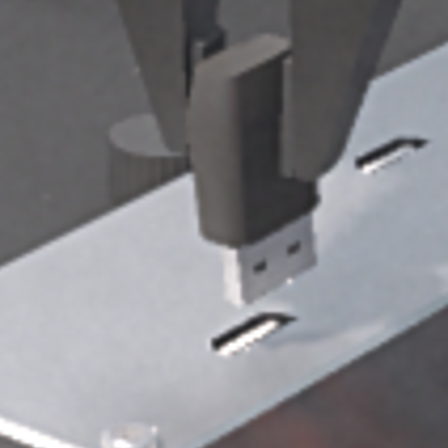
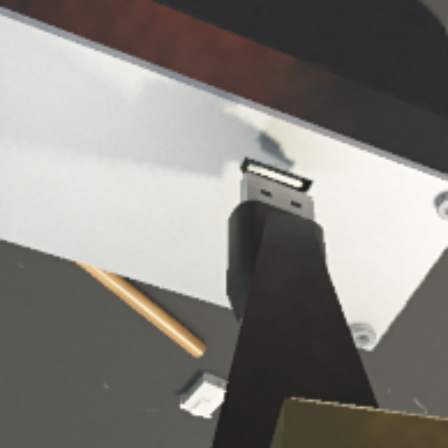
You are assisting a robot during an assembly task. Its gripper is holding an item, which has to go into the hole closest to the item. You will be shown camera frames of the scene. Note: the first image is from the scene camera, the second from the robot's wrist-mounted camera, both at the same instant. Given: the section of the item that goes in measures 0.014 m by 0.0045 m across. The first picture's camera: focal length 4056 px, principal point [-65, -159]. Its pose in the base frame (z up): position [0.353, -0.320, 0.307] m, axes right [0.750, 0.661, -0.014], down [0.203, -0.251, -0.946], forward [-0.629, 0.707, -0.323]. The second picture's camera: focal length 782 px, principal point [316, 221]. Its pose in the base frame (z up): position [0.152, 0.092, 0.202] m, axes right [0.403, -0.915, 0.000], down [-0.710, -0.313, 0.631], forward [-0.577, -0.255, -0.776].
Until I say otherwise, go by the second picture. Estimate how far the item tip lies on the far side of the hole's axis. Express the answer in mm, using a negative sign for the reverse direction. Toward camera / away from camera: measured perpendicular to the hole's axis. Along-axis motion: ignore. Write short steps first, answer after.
The second picture: tip at [274, 191], hole at [275, 178]
The first picture: tip at [267, 282], hole at [249, 332]
Let g be the gap along the axis, d the offset away from the second picture's camera, and s the offset to the right in the second picture
s ≈ 0.1 mm
In the second picture it looks 2.5 mm out along the axis: 0.59 g + 0.81 d = 2.5
In the first picture it looks 6.3 mm out along the axis: 0.9 g + 0.14 d - 0.41 s = 6.3
Solving: g = 7.4 mm, d = -2.3 mm
Answer: -2.3
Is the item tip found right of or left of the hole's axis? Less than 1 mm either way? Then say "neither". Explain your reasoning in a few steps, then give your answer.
Tip at [274, 191], hole at [275, 178]
Gap along the axis ≈ 7.4 mm
Pushed straight in, it lands at [276, 168]
Its miss has a component of 0.7 px right
Scale that way ≈ 5.11 px/mm
Offset = 0.7 / 5.11 = 0.1 mm
Answer: neither
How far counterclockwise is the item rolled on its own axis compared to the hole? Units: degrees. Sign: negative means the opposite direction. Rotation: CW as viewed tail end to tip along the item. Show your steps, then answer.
Across its tip, its midline runs from [241, 178] to [307, 203]
Matched to the hole, that would run from [239, 181] to [308, 200]
So it's rolled about 6° clockwise
Answer: -6
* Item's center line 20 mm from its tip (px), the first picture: [252, 143]
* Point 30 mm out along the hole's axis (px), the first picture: [252, 118]
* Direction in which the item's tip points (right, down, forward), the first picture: [0.13, 0.93, 0.35]
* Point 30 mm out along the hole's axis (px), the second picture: [267, 283]
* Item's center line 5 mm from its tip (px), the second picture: [275, 209]
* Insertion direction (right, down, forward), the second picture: [0.00, -0.63, 0.78]
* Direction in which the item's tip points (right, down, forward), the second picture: [-0.07, -0.70, 0.71]
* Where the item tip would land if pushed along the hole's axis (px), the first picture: [266, 335]
